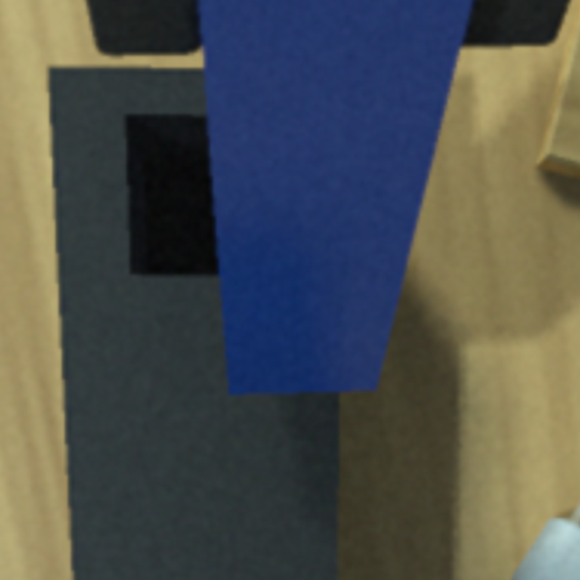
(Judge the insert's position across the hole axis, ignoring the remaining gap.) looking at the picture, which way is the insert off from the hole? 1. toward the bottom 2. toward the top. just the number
1

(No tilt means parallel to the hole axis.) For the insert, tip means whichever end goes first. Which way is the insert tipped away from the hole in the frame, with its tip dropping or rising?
dropping

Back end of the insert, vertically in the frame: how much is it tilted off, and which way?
16°, up

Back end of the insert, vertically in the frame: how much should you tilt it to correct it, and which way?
16°, down

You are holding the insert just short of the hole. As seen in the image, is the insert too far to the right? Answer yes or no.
Yes

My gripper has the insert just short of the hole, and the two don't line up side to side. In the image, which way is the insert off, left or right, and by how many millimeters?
Right, 11.9 mm
